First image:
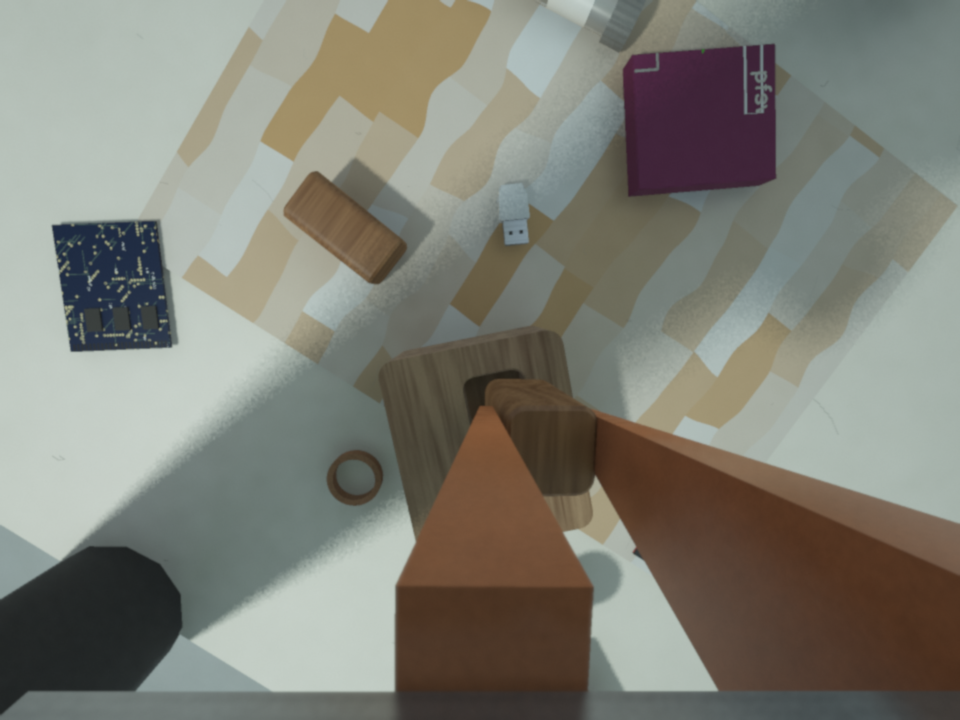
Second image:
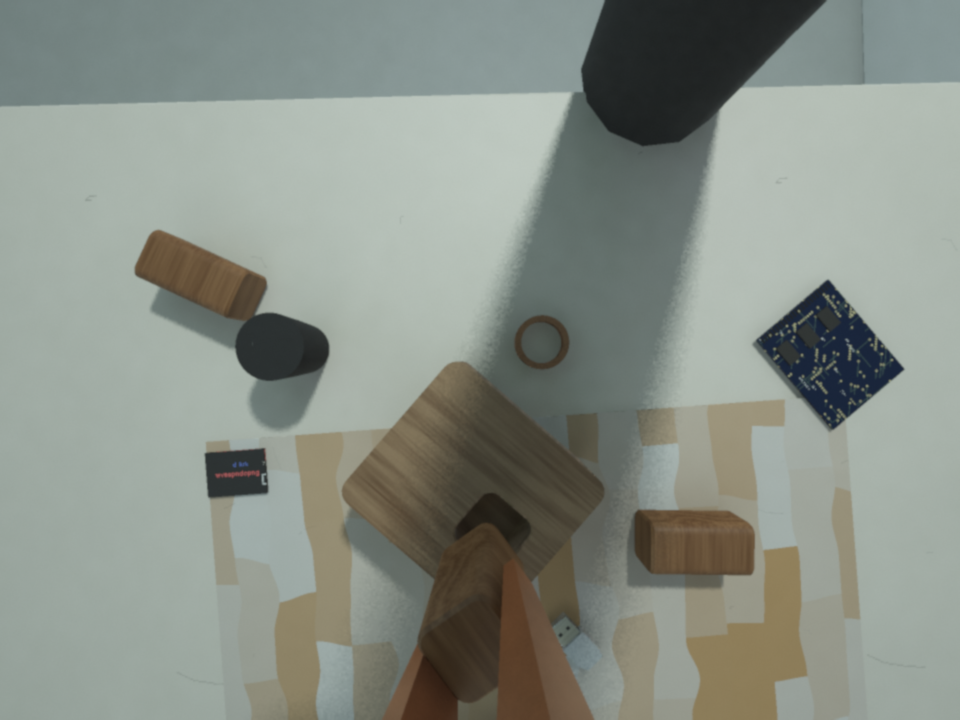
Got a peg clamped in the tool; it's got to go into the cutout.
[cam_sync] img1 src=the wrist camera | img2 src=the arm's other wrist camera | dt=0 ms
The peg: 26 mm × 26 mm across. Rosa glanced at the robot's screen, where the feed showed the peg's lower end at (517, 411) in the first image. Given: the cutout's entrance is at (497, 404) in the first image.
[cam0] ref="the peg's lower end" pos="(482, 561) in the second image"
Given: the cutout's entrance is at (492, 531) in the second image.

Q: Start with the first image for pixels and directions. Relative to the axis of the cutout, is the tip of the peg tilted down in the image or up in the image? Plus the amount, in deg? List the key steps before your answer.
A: Tip at (517, 411)
50 mm back along its center line: (551, 452)
If it were straight, that would be at (537, 454)
The difference has a component of 1.2 px up in the image
At about 3.51 px/mm, that's 1.2 / 3.51 = 0.3 mm
Its tail end leans asin(0.3 / 50) = 0° that way
Answer: 0°
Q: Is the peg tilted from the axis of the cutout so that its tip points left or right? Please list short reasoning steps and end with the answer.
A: Tip at (517, 411)
50 mm back along its center line: (551, 452)
If it were straight, that would be at (537, 454)
The difference has a component of 14.3 px right
At about 3.61 px/mm, that's 14.3 / 3.61 = 4.0 mm
Its tail end leans asin(4.0 / 50) = 5° that way, so its tip points left
Answer: Left
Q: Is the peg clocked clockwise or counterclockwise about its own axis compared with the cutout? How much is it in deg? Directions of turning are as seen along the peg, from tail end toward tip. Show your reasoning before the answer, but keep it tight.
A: Across its tip, its midline runs from (487, 411) to (547, 411)
Matched to the cutout, that would run from (487, 418) to (546, 405)
So it's rolled about 13° clockwise
Answer: 13° clockwise
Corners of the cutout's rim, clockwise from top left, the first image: (460, 380), (522, 367), (533, 428), (472, 440)
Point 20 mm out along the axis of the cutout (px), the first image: (501, 415)
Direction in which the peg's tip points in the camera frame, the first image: [-0.11, -0.11, 0.99]
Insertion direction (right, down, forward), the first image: [-0.03, -0.12, 0.99]
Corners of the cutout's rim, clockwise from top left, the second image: (489, 487), (536, 528), (496, 575), (449, 534)
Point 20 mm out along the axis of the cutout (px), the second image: (494, 551)
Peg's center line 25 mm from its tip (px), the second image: (478, 599)
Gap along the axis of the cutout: 18.4 mm
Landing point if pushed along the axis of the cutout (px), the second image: (482, 542)
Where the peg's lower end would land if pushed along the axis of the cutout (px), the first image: (512, 401)
